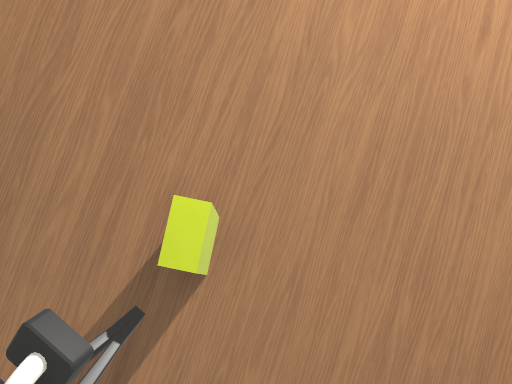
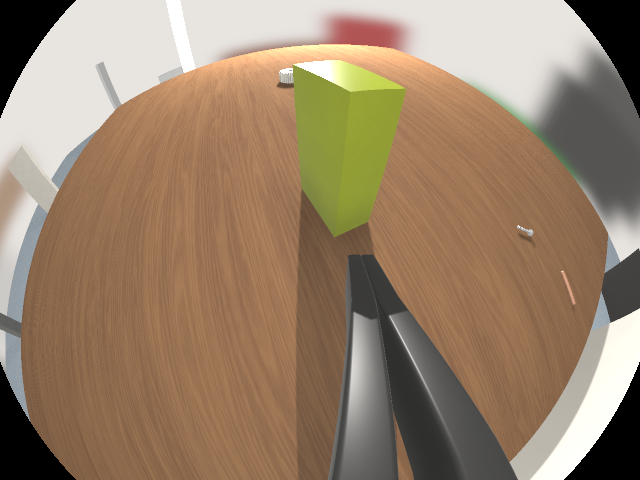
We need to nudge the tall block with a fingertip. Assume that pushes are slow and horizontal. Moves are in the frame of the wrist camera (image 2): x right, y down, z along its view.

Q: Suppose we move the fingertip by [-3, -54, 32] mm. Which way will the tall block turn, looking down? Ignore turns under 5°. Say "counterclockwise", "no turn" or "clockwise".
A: no turn

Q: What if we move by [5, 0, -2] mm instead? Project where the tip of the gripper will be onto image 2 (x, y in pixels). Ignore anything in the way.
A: [372, 274]

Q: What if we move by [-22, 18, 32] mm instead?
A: [309, 297]

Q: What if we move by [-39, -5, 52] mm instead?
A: [283, 253]

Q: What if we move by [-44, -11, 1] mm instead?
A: [250, 247]

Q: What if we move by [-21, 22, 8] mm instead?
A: [307, 318]
